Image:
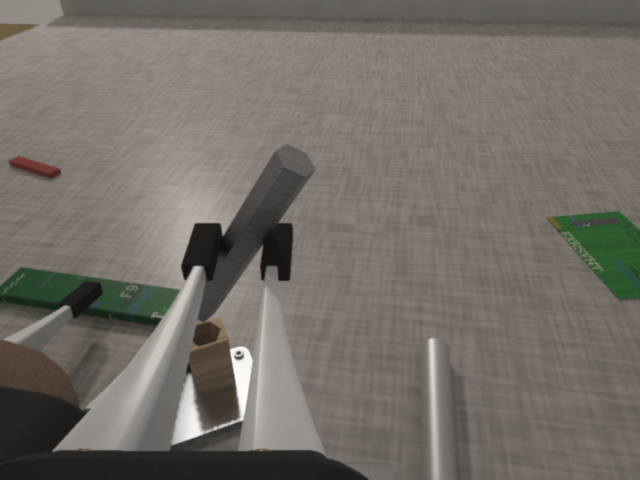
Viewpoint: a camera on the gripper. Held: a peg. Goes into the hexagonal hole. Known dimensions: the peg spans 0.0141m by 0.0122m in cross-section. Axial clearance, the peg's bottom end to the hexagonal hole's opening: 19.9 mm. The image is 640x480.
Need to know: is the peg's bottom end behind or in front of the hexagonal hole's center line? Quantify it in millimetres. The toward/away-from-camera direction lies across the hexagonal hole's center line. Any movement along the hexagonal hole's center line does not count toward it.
5 mm in front

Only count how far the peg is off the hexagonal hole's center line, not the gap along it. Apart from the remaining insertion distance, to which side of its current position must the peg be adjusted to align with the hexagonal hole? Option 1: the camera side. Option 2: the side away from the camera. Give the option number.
2

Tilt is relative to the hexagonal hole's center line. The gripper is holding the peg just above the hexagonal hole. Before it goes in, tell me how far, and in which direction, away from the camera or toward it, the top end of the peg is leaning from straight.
19 degrees, toward the camera

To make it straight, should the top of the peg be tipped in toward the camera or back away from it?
It should be tipped 19 degrees back away from the camera.

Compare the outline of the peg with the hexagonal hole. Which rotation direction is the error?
Clockwise

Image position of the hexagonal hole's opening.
[204, 333]

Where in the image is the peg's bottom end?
[198, 307]

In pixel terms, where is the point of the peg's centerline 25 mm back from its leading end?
[221, 273]

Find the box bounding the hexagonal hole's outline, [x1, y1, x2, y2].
[187, 322, 220, 345]

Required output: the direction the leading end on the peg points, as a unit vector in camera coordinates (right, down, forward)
[-0.50, 0.61, 0.62]

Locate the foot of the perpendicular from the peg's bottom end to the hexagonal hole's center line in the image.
[197, 300]

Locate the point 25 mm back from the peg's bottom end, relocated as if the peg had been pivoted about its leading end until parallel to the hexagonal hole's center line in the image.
[188, 260]

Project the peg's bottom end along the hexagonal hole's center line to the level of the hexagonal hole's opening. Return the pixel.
[206, 340]
